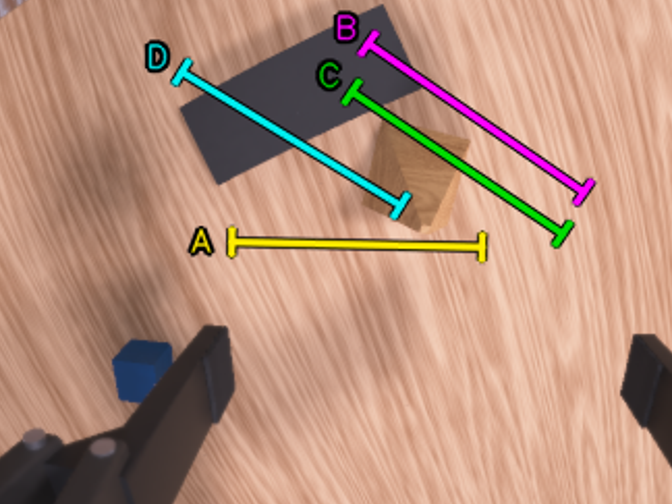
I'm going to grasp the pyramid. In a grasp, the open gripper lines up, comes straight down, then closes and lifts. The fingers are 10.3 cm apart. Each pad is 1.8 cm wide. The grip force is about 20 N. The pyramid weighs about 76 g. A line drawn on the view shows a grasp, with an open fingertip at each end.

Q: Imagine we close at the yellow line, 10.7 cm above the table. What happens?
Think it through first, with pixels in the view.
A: Open fingertips: (231, 242) and (482, 247)
Way in: clear.
The fingers overlap it by 1.5 cm from their tips.
They only catch its edge, so the first finger pushes it aside.
Answer: A finger catches its edge, and pushes it aside.
